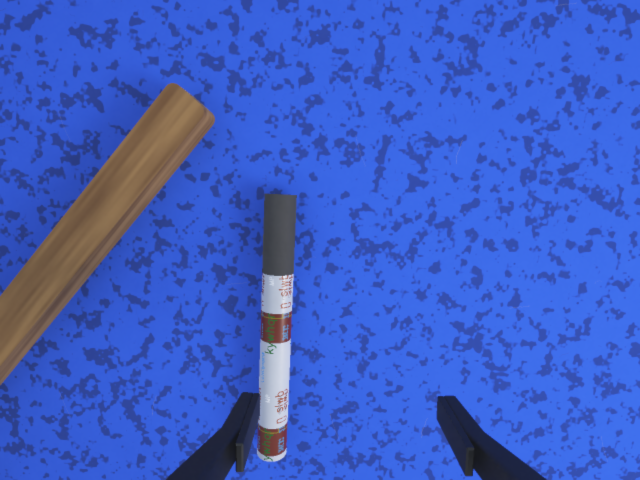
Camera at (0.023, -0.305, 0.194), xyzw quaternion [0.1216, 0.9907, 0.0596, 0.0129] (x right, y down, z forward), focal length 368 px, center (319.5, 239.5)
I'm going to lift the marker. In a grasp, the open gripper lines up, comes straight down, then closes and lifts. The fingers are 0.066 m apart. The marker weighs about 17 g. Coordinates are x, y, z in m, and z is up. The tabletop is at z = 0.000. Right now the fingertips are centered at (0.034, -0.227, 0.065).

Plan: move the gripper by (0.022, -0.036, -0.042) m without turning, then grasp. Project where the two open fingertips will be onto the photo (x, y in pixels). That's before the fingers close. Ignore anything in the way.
(211, 296) and (349, 298)

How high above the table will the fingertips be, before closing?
0.023 m

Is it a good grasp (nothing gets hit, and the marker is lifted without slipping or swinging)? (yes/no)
no

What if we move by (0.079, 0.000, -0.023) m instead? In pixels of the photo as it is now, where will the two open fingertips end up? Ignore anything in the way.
(98, 413) and (246, 416)

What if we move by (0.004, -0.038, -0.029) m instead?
(240, 290) and (389, 292)
